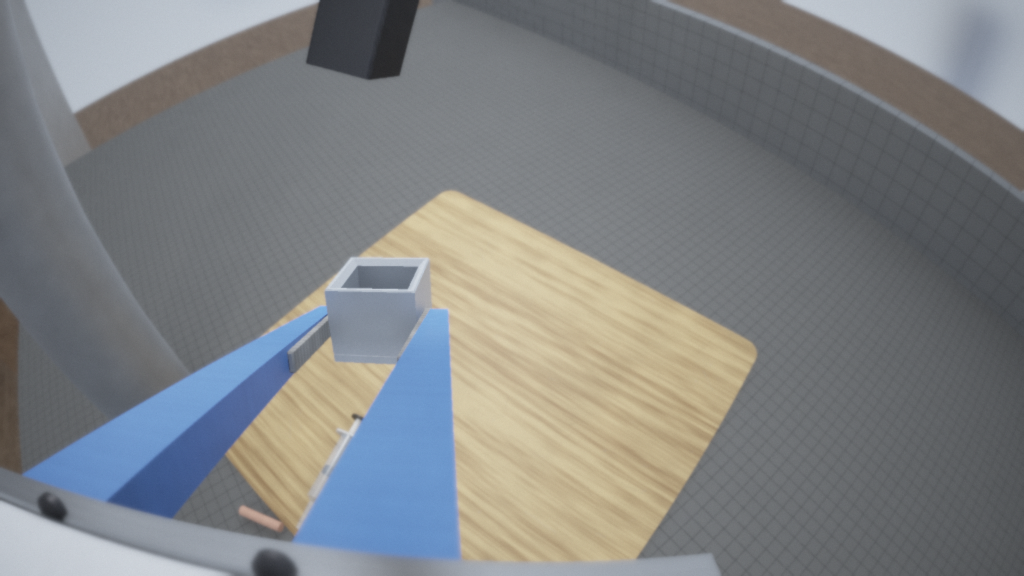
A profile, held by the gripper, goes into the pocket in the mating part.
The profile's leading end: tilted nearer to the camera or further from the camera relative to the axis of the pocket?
further

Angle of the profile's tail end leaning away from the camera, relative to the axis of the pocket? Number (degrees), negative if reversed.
-9

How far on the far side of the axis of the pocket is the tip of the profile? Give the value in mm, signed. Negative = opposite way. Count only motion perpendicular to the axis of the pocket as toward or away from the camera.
-1.8

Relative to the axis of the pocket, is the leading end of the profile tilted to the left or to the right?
left

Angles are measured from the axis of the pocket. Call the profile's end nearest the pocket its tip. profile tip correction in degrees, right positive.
14

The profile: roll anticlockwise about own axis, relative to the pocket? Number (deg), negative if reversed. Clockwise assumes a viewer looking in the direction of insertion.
-12

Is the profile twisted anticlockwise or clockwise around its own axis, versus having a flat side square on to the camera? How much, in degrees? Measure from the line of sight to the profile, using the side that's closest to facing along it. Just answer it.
clockwise, 28°

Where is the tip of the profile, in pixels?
[353, 69]

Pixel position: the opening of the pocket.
[379, 272]

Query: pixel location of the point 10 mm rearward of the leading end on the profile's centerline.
[362, 33]

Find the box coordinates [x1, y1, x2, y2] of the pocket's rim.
[337, 260, 418, 286]

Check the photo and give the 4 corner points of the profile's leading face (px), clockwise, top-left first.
[303, 63], [341, 59], [401, 75], [368, 80]

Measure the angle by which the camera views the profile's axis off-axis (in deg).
81°

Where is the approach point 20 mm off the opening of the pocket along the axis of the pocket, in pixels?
[374, 208]

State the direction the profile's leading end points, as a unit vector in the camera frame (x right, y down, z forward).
[-0.29, 0.84, 0.46]

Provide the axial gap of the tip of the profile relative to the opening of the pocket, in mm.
60.1 mm

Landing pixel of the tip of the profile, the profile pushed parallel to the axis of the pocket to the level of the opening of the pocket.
[366, 276]

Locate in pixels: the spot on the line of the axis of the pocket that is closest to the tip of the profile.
[368, 68]
